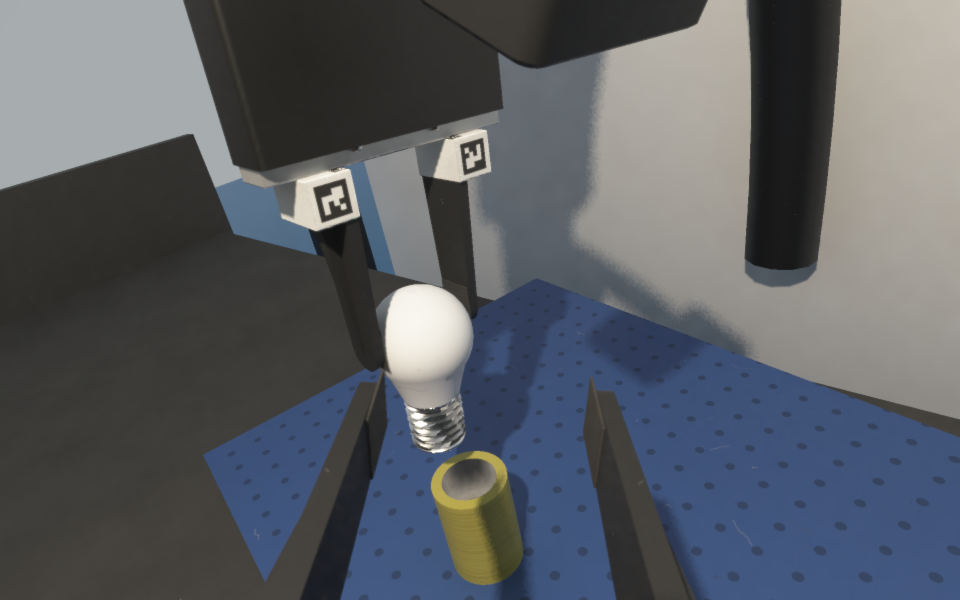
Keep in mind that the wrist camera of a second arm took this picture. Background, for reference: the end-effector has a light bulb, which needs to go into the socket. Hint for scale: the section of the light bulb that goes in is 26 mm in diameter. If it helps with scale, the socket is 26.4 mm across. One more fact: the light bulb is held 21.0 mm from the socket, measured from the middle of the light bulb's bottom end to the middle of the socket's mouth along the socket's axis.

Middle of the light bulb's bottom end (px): [439, 436]
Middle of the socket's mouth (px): [468, 478]
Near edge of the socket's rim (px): [474, 498]
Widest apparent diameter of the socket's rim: 56 px
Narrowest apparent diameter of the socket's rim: 40 px
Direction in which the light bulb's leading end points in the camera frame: [0.12, 0.89, 0.44]
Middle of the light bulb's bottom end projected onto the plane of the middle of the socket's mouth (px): [448, 469]

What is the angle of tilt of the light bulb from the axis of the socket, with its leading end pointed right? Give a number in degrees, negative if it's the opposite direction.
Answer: -4

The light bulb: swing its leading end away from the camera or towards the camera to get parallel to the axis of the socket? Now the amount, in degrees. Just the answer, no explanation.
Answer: Away, 1°

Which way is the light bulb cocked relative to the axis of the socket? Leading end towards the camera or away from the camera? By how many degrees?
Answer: Towards, 1°

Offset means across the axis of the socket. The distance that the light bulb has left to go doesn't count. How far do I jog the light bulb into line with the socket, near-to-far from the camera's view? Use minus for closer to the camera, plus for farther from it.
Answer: -10 mm

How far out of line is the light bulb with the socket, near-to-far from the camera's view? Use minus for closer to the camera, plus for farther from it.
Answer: +10 mm
